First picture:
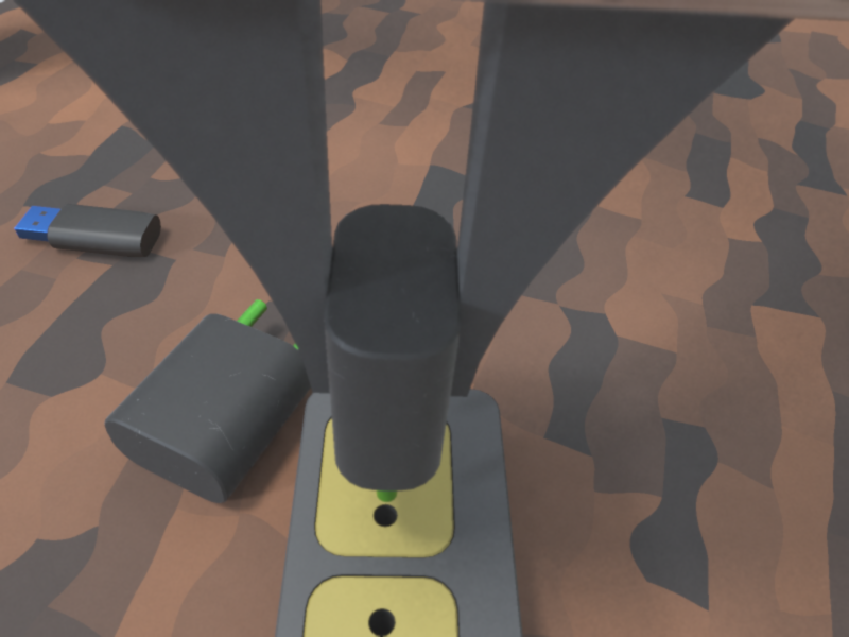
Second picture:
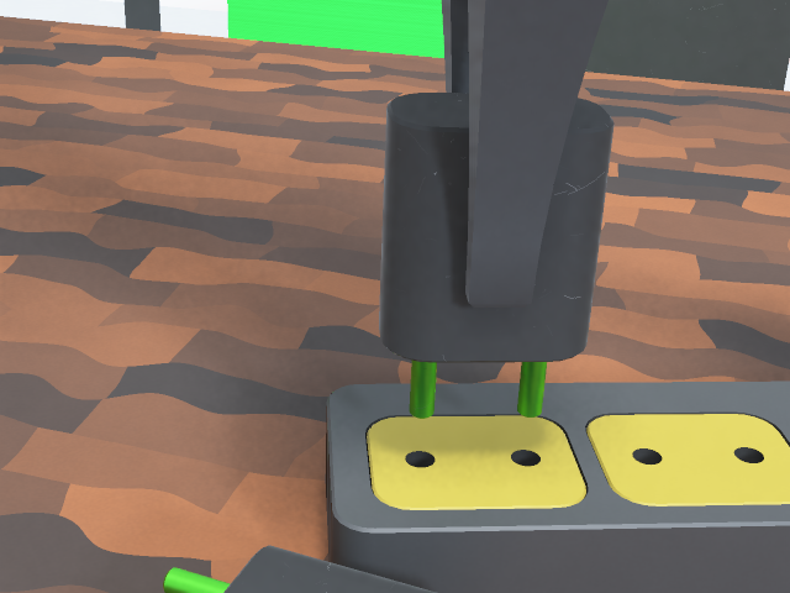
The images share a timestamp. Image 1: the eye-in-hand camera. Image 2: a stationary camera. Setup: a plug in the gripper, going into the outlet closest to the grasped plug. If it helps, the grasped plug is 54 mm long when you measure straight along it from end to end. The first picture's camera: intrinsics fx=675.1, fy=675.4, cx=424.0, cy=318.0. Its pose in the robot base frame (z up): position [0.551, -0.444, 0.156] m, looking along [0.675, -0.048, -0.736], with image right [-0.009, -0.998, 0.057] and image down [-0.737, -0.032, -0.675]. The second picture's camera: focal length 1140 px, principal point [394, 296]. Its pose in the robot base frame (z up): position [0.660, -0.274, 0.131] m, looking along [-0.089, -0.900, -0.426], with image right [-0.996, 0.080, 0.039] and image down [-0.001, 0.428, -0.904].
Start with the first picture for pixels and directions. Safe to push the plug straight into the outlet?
Yes. It's lined up and straight, so guide it straight in.
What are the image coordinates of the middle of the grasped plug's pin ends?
[388, 453]
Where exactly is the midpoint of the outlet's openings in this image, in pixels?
[386, 476]
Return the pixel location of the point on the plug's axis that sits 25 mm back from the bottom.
[390, 383]
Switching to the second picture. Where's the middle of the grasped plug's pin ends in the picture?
[475, 413]
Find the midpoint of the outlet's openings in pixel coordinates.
[473, 458]
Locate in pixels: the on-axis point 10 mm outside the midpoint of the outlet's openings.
[477, 410]
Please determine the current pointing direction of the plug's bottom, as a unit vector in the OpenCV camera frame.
[-0.04, 0.90, 0.42]
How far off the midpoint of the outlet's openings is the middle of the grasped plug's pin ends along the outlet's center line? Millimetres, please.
9 mm
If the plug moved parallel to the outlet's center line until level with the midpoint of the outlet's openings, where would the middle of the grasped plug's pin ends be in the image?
[471, 458]
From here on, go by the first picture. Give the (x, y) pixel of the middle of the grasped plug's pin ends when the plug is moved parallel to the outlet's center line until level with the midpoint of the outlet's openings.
[387, 475]
